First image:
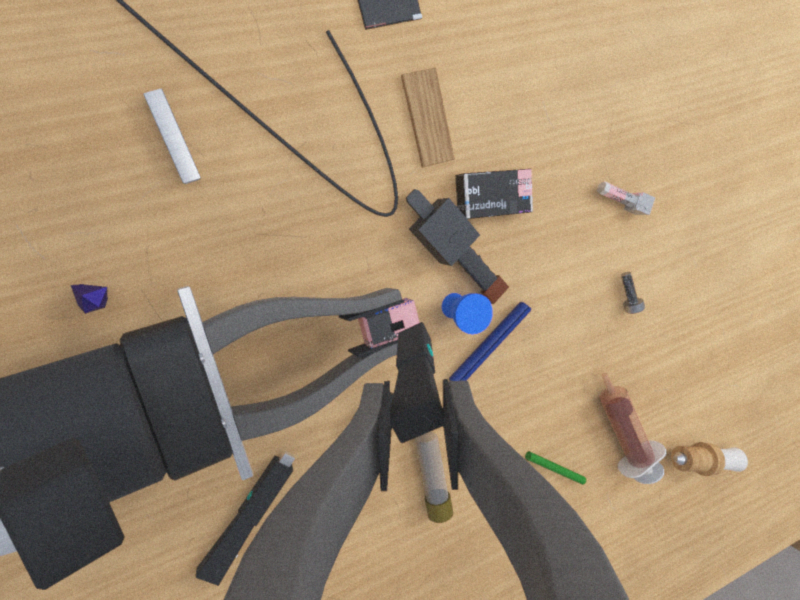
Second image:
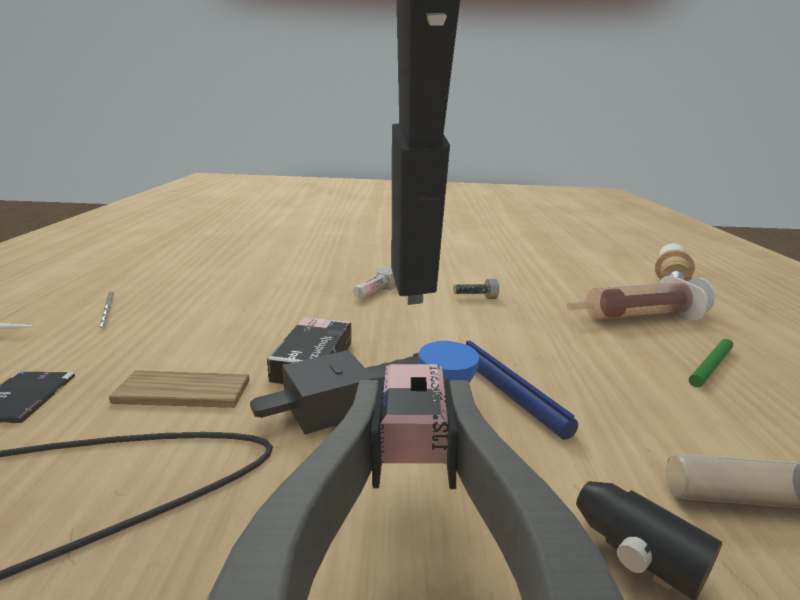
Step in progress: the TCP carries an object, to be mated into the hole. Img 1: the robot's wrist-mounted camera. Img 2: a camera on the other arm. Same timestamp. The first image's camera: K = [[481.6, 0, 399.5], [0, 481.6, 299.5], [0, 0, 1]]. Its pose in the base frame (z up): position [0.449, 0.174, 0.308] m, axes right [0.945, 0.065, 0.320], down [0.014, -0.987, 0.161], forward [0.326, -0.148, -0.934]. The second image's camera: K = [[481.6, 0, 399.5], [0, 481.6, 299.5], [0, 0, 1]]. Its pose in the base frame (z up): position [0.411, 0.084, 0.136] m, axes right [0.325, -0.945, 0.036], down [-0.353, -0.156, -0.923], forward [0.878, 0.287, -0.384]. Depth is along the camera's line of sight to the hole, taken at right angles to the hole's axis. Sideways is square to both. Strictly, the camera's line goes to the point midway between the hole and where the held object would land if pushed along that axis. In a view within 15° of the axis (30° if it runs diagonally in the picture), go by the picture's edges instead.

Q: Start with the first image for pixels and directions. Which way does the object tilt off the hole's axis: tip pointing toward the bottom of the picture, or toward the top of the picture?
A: Up
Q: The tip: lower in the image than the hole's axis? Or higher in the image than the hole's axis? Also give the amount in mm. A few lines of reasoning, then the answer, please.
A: Tip at (414, 332), hole at (397, 326)
Gap along the axis ≈ 30.2 mm
Pushed straight in, it lands at (396, 322)
Its miss has a component of 2.3 px toward the top of the picture
Scale that way ≈ 1.76 px/mm
Offset = 2.3 / 1.76 = 1.3 mm
=> 1.3 mm higher
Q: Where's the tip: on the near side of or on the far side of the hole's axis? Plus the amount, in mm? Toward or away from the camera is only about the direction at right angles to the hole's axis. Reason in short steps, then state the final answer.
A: The first image: tip at (414, 332), hole at (397, 326)
The second image: tip at (412, 295), hole at (418, 383)
Let g be the gap along the axis, d the offset away from the first image's camera, and s the offset downward in the first image
s ≈ -1.3 mm
In the first image it looks 9.2 mm out along the axis: 0.35 g + 0.94 d + 0.01 s = 9.2
In the second image it looks 25.5 mm out along the axis: 0.84 g + 0.39 d - 0.37 s = 25.5
Solving: g = 30.5 mm, d = -1.6 mm
=> 1.6 mm to the near side
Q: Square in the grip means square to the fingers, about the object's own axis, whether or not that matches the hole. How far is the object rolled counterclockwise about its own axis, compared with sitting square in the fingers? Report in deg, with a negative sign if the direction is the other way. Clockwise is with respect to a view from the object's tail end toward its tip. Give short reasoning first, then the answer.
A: Across its tip, its midline runs from (407, 335) to (421, 329)
Square in the fingers, that would run from (406, 332) to (422, 332)
So it's rolled about 24° counterclockwise
=> 24
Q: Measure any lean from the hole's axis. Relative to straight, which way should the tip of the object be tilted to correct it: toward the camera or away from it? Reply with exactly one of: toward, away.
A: toward
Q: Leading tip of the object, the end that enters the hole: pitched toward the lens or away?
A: Away
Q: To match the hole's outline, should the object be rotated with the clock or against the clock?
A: with
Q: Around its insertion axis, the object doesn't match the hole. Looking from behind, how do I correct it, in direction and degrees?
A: Clockwise by 12°
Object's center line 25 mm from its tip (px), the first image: (415, 349)
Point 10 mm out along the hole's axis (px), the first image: (402, 329)
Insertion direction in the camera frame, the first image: [-0.31, -0.11, 0.94]
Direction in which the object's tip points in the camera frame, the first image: [0.02, -0.24, 0.97]
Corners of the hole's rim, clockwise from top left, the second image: (410, 376), (426, 377), (427, 391), (410, 391)
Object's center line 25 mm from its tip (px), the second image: (415, 224)
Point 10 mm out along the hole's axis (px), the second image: (418, 356)
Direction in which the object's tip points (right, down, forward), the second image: [-0.02, 0.73, 0.68]
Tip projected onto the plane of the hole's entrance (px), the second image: (412, 383)
